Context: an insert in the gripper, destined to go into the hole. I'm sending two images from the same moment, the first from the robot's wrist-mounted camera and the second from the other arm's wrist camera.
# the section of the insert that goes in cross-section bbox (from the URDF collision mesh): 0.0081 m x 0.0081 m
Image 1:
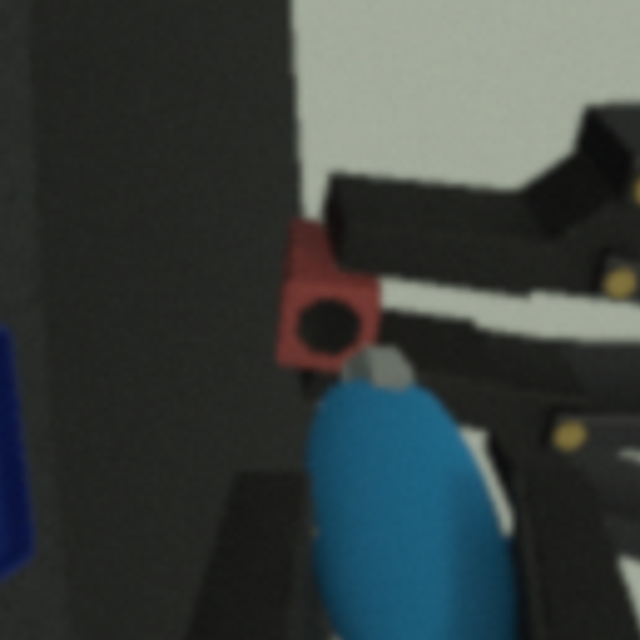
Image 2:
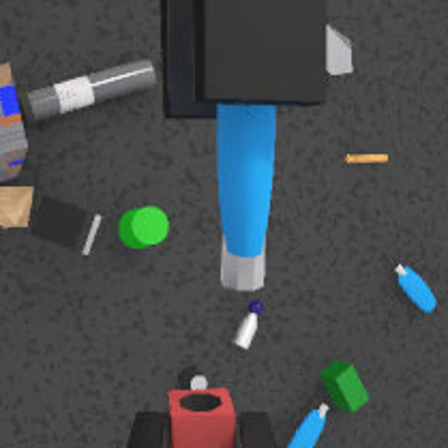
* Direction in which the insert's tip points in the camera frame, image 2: [0.00, 0.95, 0.31]
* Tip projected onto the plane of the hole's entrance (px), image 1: (367, 278)
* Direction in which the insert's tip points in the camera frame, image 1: [-0.14, -0.36, 0.92]
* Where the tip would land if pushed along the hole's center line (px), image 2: (240, 408)
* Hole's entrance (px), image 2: (200, 402)
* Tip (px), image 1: (374, 374)
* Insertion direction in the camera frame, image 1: [-0.08, -0.36, 0.93]
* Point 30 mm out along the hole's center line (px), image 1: (330, 440)
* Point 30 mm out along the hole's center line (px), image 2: (199, 267)
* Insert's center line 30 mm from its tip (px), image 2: (245, 132)

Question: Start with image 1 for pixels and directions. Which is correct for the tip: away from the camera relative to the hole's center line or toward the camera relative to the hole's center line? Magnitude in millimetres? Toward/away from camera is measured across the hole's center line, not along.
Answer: Toward, 7 mm
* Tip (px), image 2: (242, 284)
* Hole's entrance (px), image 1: (328, 327)

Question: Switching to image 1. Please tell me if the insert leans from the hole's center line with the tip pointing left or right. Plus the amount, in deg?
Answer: Left, 3 deg

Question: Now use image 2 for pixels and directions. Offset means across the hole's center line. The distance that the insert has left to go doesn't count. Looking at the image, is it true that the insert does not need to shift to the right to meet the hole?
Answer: Yes

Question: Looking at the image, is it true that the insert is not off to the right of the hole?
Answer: No
